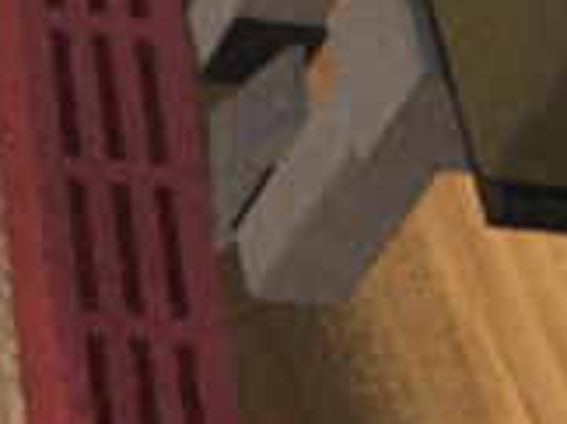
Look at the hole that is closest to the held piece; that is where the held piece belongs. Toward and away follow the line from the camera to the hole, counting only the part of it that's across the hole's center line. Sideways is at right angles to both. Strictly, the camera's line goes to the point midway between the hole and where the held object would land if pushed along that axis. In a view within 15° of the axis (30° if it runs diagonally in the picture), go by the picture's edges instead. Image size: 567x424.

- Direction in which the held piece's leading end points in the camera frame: [-0.32, 0.28, 0.90]
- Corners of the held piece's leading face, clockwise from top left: (208, 113), (220, 114), (226, 254), (214, 253)
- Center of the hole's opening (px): (172, 251)
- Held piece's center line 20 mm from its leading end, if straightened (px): (266, 120)
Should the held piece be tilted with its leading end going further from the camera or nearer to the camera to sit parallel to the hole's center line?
Nearer
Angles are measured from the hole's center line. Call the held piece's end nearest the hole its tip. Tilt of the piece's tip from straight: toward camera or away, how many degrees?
Away, 9°
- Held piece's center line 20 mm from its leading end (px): (269, 144)
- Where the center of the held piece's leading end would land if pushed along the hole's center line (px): (170, 244)
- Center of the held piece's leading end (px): (217, 183)
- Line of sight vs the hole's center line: 37 degrees
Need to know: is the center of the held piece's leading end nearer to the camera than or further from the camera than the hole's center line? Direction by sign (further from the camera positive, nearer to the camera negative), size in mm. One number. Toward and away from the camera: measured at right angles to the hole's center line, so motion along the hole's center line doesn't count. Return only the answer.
0.9
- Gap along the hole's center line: 20.4 mm
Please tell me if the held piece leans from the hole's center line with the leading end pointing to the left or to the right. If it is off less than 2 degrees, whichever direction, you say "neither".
Left
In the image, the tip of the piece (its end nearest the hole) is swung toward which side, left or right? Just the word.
left
